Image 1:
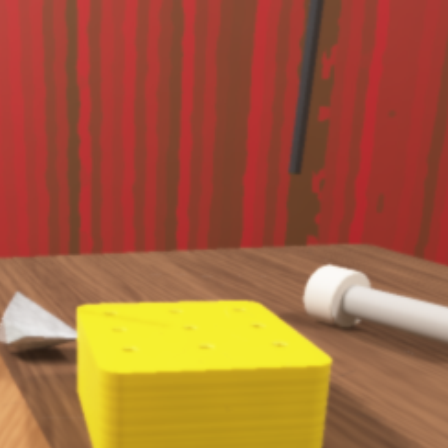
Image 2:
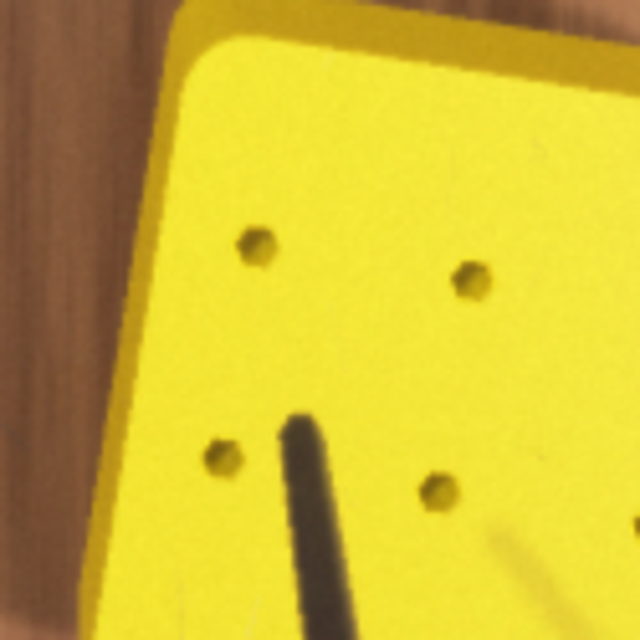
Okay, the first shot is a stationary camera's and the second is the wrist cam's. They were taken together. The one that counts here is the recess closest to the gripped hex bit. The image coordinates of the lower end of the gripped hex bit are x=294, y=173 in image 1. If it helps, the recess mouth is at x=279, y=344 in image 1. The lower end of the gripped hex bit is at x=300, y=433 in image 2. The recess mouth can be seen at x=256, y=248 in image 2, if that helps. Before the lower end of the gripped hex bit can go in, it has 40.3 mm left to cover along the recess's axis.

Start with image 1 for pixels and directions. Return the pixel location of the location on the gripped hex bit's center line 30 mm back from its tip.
x=313, y=27

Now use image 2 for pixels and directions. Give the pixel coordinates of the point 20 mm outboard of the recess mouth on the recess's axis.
x=277, y=326

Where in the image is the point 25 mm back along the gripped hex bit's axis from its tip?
x=324, y=595

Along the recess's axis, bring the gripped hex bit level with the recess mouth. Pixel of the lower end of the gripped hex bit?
x=253, y=253

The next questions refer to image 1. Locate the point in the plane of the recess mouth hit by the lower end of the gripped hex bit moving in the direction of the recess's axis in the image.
x=279, y=343

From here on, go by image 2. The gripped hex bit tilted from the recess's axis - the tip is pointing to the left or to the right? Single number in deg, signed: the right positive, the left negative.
2

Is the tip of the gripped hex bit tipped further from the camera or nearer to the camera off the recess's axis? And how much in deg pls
Further, 1°

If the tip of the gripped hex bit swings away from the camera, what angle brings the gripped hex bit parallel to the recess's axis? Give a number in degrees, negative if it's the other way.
-1

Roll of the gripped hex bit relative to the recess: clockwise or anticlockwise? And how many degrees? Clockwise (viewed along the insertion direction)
Unclear from this view: somewhere between 4° anticlockwise and 35° anticlockwise. A closer look or another angle would help.

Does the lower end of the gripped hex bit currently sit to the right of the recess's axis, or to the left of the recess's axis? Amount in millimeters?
0 mm

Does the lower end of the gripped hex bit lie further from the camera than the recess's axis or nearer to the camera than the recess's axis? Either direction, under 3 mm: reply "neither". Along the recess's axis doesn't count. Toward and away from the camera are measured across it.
neither

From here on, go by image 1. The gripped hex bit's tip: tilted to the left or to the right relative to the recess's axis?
Left

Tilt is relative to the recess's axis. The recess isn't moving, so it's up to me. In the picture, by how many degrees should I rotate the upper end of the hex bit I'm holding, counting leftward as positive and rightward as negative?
3°
